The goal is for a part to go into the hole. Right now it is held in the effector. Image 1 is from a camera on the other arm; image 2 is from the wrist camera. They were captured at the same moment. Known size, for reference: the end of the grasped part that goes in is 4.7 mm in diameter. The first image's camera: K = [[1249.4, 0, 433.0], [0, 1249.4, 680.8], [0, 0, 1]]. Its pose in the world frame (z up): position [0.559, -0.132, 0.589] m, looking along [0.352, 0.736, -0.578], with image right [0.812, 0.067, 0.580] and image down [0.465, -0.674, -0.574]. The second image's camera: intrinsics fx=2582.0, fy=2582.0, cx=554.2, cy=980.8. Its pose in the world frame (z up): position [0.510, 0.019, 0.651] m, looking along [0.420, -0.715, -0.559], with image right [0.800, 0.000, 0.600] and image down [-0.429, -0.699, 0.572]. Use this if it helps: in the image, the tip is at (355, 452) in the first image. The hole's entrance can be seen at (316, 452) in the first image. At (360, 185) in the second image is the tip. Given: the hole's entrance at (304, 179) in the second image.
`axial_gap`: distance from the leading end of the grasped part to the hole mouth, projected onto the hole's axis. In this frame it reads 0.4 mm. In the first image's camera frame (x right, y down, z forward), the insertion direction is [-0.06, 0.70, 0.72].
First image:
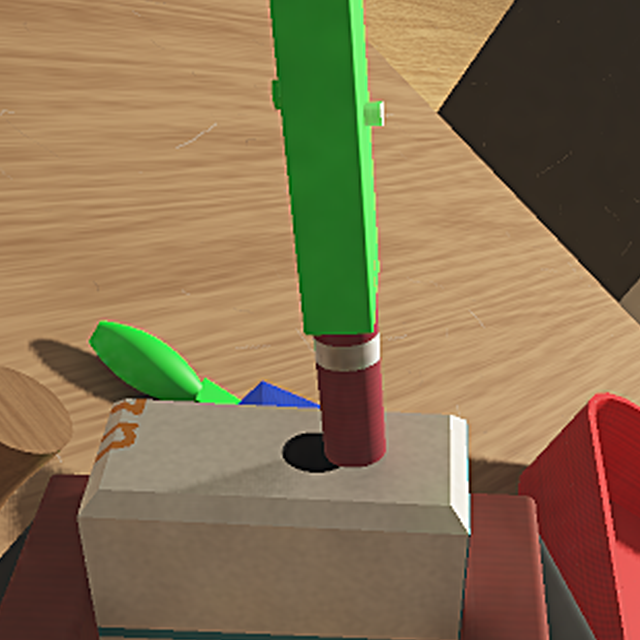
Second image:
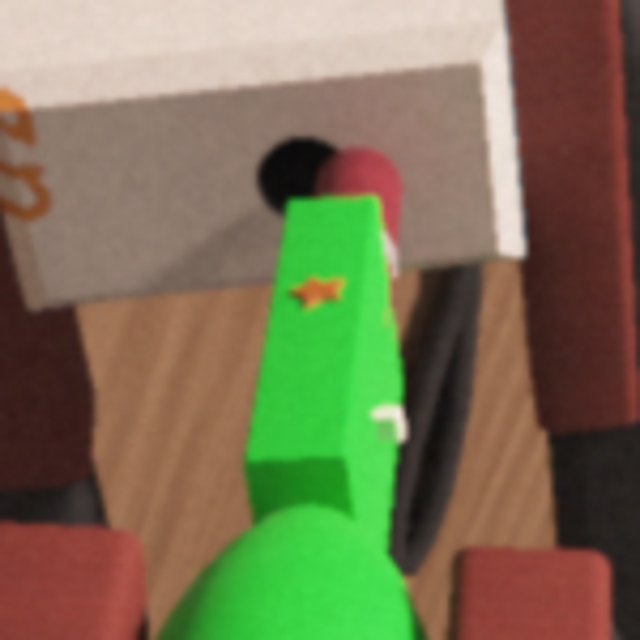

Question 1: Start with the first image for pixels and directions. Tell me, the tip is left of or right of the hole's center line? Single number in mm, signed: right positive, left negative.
3.0
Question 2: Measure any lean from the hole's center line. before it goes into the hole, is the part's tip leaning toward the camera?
yes
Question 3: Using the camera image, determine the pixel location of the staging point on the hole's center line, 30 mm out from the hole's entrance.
(311, 31)
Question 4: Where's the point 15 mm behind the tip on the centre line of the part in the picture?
(339, 259)
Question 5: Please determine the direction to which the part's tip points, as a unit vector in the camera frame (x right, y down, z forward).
[0.03, 0.75, 0.66]
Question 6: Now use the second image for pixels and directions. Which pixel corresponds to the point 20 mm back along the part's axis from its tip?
(334, 379)
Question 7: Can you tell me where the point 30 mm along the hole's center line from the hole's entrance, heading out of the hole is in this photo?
(318, 528)
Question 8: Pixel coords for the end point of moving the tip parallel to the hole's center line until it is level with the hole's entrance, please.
(359, 180)
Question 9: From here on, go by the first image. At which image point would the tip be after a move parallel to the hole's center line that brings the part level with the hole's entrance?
(355, 457)
